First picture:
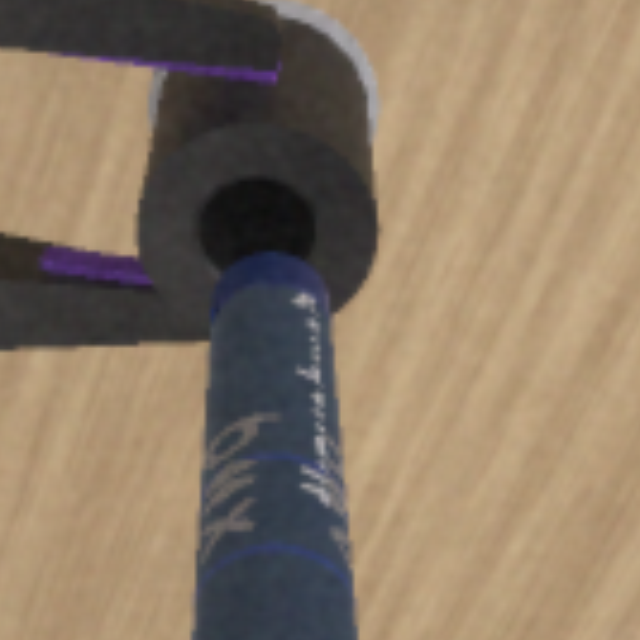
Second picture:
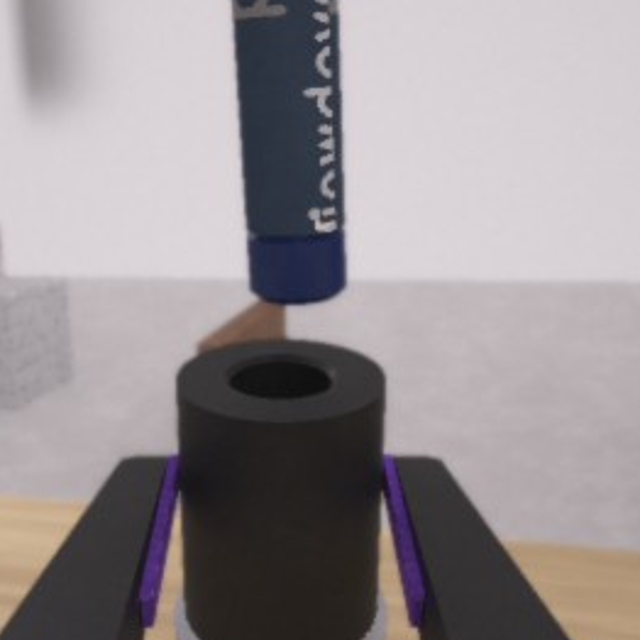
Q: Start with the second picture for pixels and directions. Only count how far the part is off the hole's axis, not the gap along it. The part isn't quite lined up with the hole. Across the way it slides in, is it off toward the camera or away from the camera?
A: away
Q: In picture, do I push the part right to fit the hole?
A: No
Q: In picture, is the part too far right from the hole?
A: Yes
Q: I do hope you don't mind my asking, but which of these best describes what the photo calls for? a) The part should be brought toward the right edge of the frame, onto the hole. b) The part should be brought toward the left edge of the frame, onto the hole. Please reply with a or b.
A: b
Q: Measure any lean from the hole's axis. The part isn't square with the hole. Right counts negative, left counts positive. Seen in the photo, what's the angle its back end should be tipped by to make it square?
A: -3°
